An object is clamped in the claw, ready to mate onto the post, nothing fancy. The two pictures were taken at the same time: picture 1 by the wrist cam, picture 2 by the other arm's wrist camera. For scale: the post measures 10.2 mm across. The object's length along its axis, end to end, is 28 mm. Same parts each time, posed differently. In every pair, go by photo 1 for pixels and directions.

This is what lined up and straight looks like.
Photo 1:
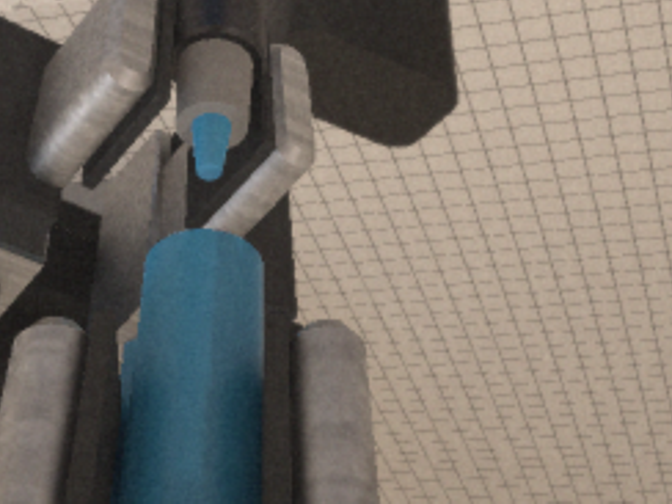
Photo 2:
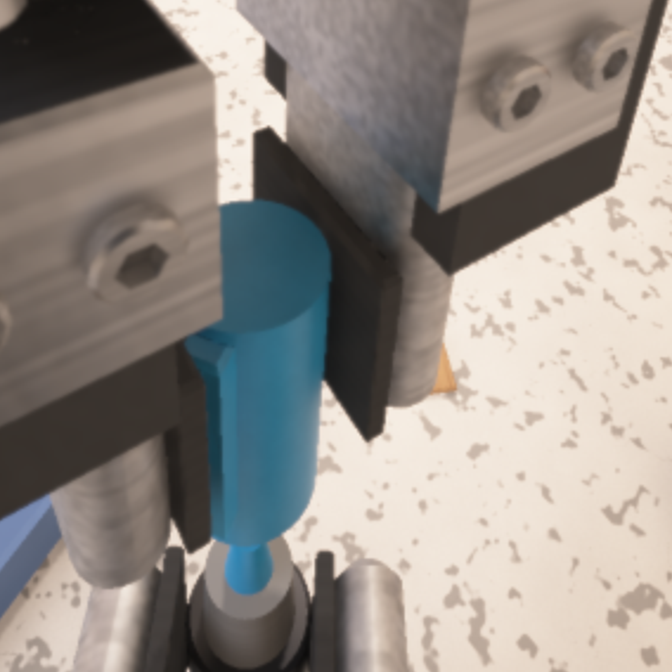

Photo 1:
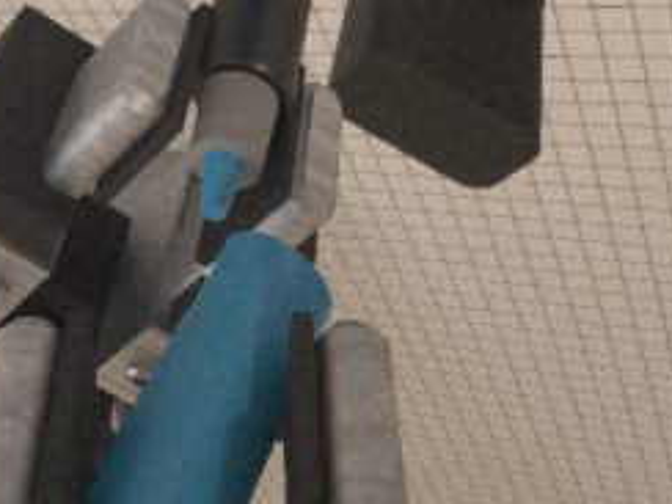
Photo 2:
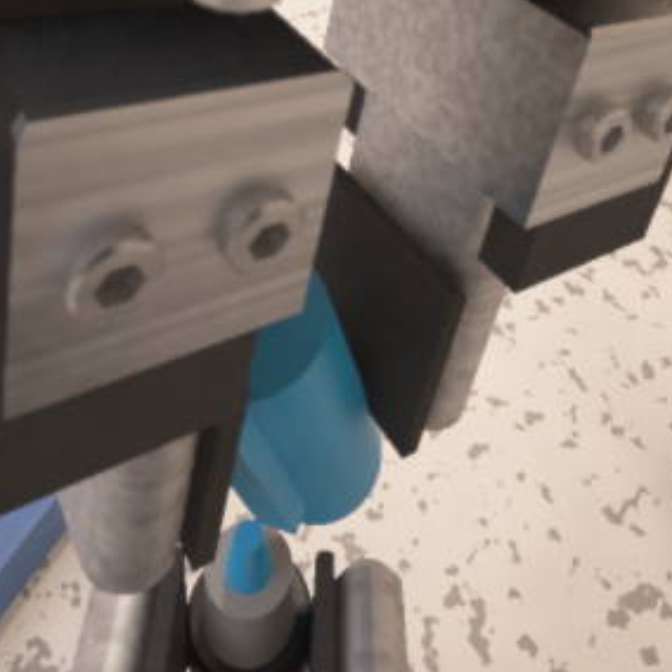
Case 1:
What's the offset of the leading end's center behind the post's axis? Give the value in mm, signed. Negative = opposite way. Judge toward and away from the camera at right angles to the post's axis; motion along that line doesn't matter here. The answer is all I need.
-1.4
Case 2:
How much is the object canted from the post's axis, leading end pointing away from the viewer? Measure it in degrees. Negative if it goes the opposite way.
-3
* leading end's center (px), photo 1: (279,273)
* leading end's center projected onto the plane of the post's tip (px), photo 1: (287,224)

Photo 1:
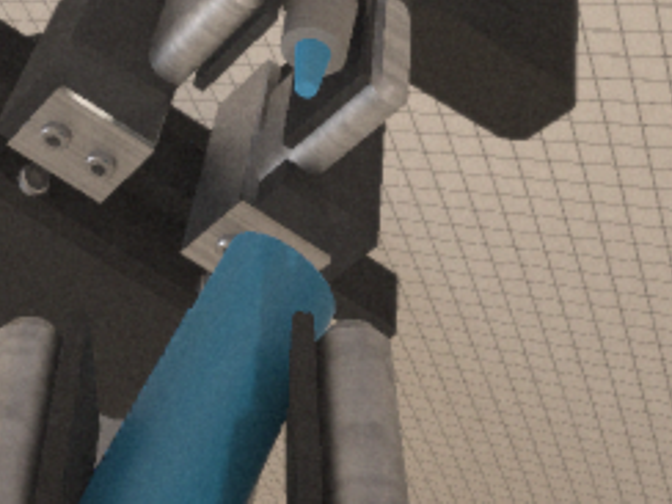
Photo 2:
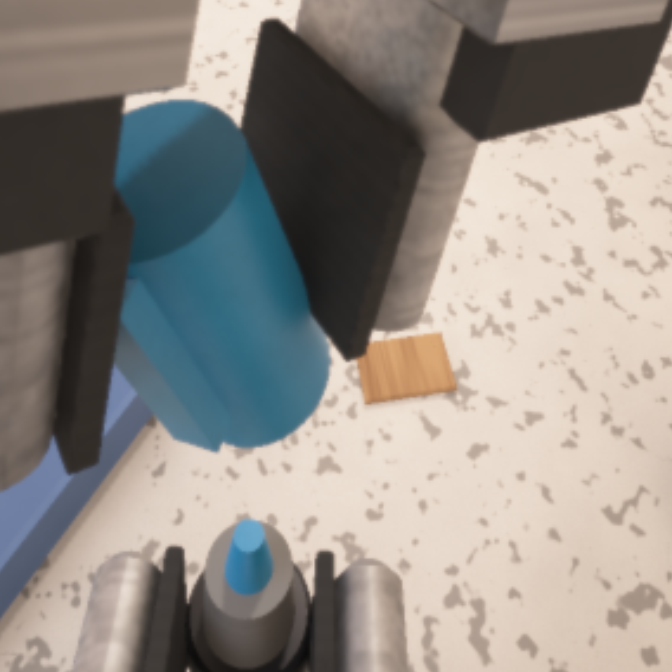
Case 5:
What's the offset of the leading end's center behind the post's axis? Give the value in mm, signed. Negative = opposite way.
-0.7
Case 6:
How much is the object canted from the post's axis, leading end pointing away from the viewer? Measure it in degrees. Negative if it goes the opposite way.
-3
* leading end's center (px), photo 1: (282,275)
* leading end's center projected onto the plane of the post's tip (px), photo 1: (316,88)

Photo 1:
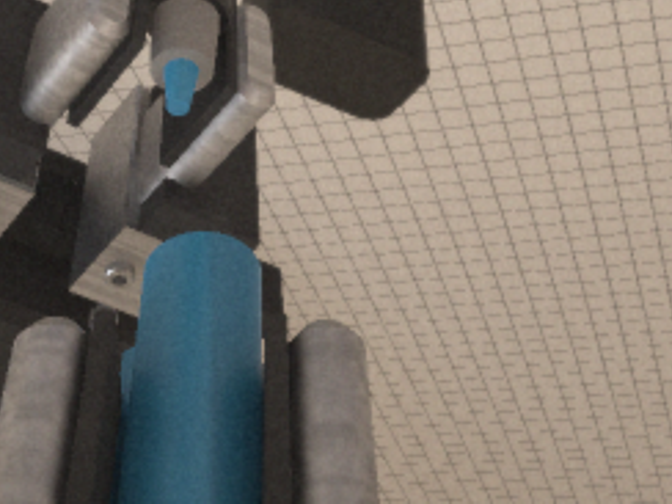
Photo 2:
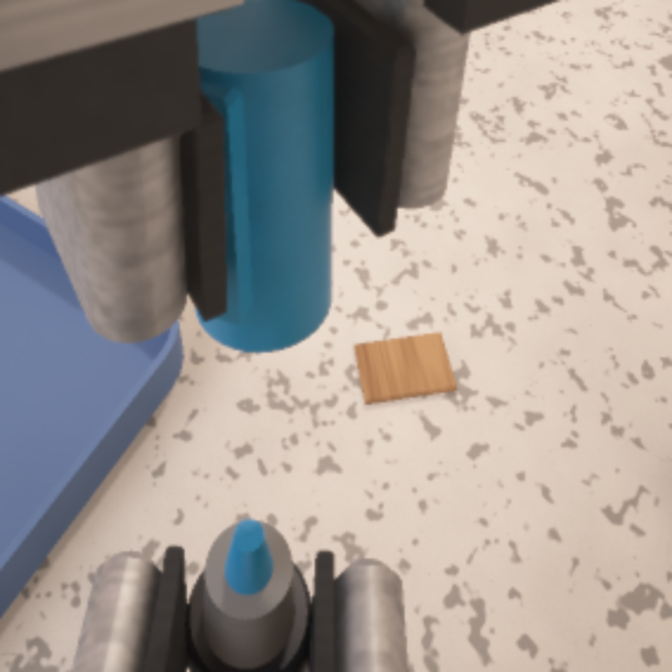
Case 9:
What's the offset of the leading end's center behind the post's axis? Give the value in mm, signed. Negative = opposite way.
-6.3
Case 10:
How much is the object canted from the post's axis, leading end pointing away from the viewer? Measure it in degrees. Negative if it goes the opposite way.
5
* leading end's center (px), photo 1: (202,271)
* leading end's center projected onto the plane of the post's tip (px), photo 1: (213,77)
